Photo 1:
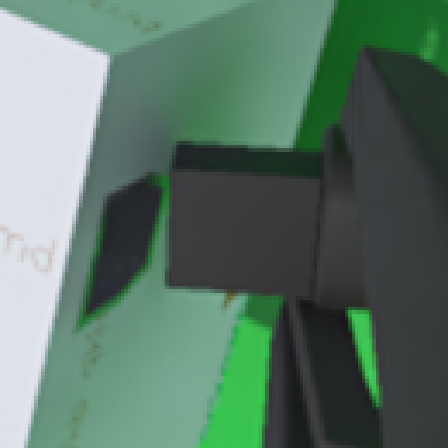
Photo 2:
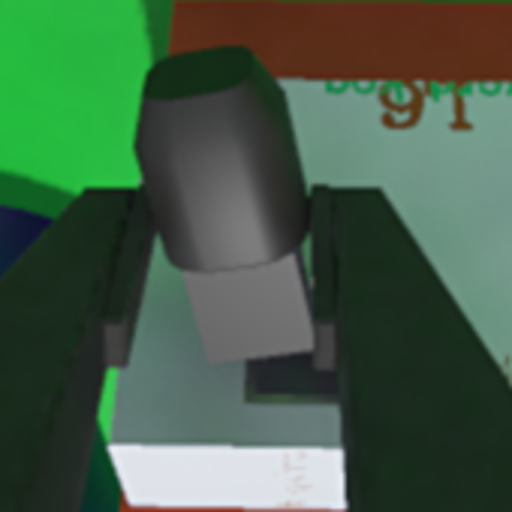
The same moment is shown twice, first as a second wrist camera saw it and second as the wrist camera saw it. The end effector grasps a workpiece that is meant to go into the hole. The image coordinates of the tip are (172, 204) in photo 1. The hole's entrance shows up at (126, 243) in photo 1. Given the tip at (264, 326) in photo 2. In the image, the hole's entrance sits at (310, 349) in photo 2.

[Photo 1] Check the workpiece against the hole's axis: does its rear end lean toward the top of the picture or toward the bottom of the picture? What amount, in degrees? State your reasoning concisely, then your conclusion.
Tip at (172, 204)
10 mm back along its center line: (275, 211)
If it were straight, that would be at (261, 246)
The difference has a component of 38.4 px toward the top of the picture
At about 10.43 px/mm, that's 38.4 / 10.43 = 3.7 mm
Its rear end leans asin(3.7 / 10) = 22° that way, so its tip points toward the bottom of the picture
Answer: 22° up

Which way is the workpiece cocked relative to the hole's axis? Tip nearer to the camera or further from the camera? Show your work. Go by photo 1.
If it were straight, the workpiece would be seen about 69° from end-on
It's seen about 86° from end-on
Its rear end leans 86 - 69 = 17° further from the camera, so its tip points nearer to the camera
Answer: nearer

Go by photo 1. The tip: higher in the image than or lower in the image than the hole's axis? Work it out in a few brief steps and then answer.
Tip at (172, 204), hole at (126, 243)
Gap along the axis ≈ 3.2 mm
Pushed straight in, it lands at (145, 192)
Its miss has a component of 54.9 px toward the top of the picture
Scale that way ≈ 10.09 px/mm
Offset = 54.9 / 10.09 = 5.4 mm
Answer: higher

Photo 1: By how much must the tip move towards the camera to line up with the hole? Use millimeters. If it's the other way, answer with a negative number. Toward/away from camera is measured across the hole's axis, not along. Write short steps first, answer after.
Photo 1: tip at (172, 204), hole at (126, 243)
Photo 2: tip at (264, 326), hole at (310, 349)
Let g be the gap along the axis, d the offset away from photo 1's camera, and s the offset downward in photo 1
s ≈ -5.4 mm
In photo 1 it looks 2.4 mm out along the axis: 0.93 g + 0.38 d + 0.01 s = 2.4
In photo 2 it looks 2.5 mm out along the axis: 0.4 g + 0.8 d - 0.45 s = 2.5
Solving: g = 3.3 mm, d = -1.5 mm
Answer: -1.5
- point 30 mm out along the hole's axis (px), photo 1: (400, 378)
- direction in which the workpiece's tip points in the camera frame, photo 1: [-0.99, -0.07, 0.10]
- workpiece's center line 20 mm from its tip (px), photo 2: (228, 188)
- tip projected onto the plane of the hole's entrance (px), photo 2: (265, 337)
